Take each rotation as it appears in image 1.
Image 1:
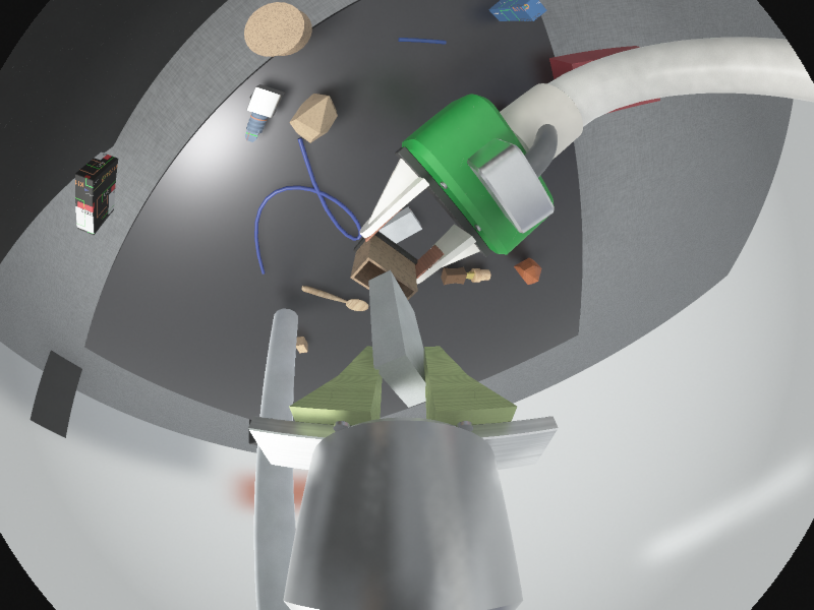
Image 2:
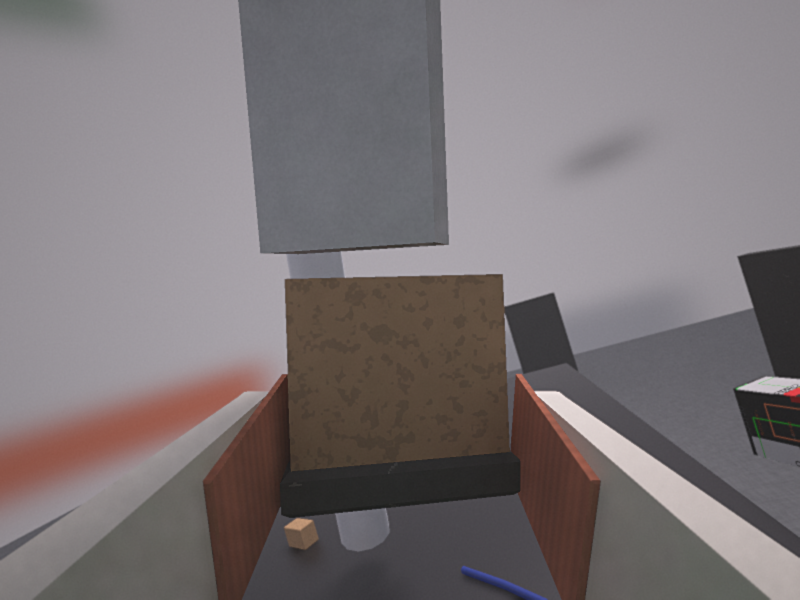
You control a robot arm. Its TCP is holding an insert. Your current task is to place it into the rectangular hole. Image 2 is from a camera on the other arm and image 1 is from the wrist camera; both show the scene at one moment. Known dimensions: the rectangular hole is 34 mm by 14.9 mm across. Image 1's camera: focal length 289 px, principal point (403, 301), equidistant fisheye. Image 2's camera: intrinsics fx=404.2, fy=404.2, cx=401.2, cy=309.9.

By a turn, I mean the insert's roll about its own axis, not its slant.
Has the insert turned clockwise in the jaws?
No
